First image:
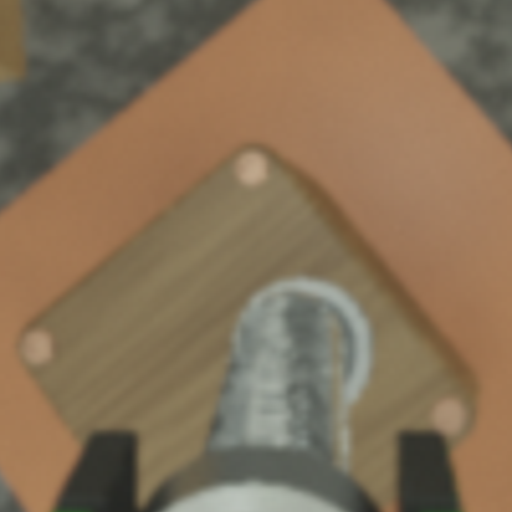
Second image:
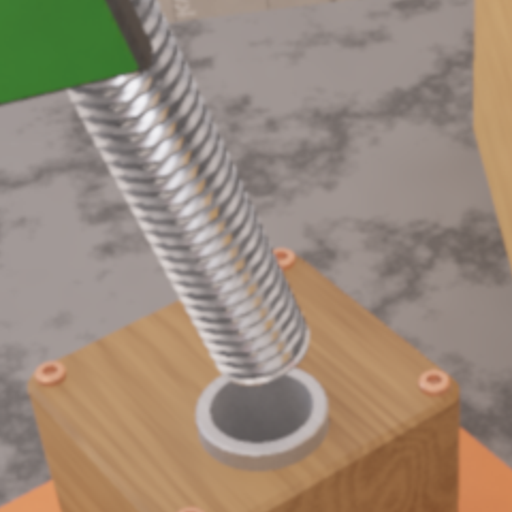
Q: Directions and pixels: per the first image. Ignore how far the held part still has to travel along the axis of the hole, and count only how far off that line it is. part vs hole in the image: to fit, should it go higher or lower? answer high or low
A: low
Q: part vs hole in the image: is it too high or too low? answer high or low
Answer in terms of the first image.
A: high
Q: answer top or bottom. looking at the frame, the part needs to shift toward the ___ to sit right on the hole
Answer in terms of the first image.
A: bottom
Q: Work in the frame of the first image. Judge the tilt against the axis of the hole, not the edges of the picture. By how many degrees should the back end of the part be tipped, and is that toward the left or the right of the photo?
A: 6°, toward the left.
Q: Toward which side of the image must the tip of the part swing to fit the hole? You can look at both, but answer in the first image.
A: Right
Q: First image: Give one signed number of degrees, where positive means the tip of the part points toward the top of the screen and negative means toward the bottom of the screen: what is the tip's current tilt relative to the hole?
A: 14
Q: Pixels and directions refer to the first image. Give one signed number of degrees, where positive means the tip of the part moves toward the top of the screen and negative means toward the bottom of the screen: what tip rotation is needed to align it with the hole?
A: -14
